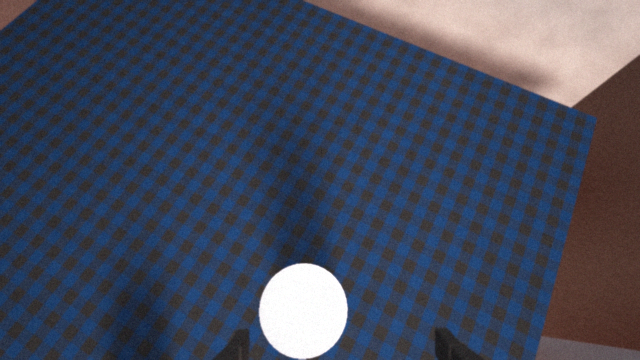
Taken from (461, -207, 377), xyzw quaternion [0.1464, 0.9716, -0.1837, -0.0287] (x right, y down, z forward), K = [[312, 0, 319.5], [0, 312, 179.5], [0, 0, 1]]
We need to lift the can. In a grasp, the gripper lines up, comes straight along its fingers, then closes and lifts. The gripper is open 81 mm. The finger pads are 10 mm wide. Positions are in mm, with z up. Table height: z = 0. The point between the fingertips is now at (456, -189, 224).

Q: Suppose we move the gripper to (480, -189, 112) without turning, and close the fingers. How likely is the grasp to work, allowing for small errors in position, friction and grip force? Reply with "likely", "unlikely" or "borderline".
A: borderline

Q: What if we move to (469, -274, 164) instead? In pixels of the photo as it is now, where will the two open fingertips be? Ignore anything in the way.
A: (224, 209) and (338, 208)
